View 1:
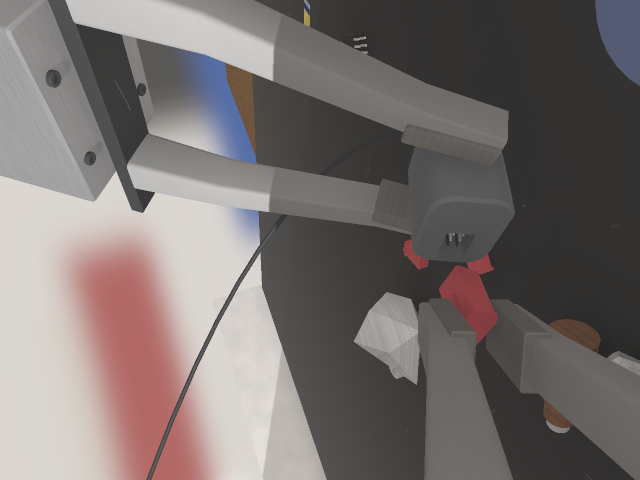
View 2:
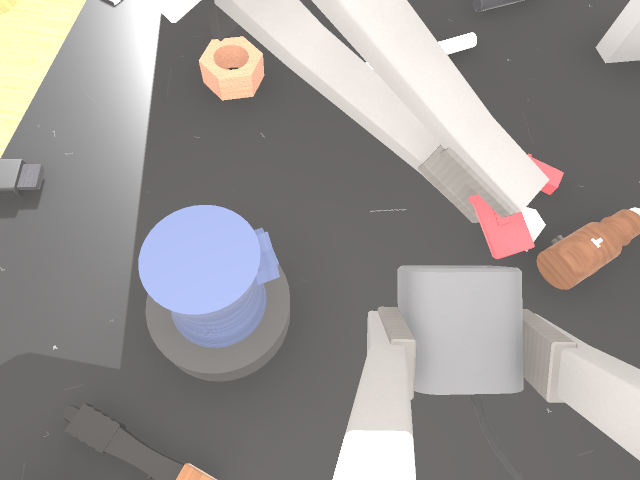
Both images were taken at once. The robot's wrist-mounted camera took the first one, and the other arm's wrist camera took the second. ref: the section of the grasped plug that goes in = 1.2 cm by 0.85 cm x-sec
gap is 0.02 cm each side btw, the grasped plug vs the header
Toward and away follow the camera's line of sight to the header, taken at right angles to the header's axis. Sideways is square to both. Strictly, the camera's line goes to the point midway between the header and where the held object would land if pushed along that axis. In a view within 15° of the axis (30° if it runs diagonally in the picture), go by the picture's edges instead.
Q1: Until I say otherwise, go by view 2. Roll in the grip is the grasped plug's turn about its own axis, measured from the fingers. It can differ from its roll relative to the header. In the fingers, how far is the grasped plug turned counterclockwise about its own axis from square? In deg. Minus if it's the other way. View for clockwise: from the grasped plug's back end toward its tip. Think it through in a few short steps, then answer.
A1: Across its tip, its midline runs from [494, 258] to [532, 246]
Square in the fingers, that would run from [496, 258] to [529, 246]
So it's rolled about 22° clockwise
So: -22
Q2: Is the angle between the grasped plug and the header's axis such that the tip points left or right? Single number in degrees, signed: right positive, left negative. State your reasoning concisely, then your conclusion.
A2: Tip at [513, 252]
10 mm back along its center line: [502, 223]
If it were straight, that would be at [512, 221]
The difference has a component of 11.0 px left
At about 3.4 px/mm, that's 11.0 / 3.4 = 3.2 mm
Its back end leans asin(3.2 / 10) = 19° that way, so its tip points right
So: 19
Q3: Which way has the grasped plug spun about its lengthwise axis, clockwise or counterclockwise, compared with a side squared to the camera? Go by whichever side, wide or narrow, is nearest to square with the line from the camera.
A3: counterclockwise
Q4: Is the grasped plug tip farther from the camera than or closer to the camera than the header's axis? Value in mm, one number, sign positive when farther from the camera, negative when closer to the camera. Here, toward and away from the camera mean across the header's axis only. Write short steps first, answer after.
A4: View 2: tip at [513, 252], header at [474, 266]
View 1: tip at [458, 280], header at [455, 244]
Let g be the gap along the axis, d the offset away from view 2's camera, and s the offset to the right in view 2
s ≈ 11.5 mm
In view 2 it looks 4.7 mm out along the axis: 1.0 g + 0.04 d = 4.7
In view 1 it looks -0.7 mm across the axis (right is positive): 0.7 d - 0.71 s = -0.7
Solving: g = 4.3 mm, d = 10.7 mm
So: 10.7
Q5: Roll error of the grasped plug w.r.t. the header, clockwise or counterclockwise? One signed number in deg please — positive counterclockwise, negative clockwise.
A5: -18
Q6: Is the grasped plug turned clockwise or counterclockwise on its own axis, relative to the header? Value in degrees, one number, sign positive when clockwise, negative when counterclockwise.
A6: 18
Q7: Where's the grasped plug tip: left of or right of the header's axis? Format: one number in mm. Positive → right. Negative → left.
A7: 11.5
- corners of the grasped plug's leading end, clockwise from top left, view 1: [456, 264], [478, 271], [459, 295], [437, 289]
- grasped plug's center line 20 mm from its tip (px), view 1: [473, 325]
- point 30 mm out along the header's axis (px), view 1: [466, 335]
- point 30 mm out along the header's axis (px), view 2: [473, 169]
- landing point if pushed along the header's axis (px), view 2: [513, 266]
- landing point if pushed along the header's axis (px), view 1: [456, 269]
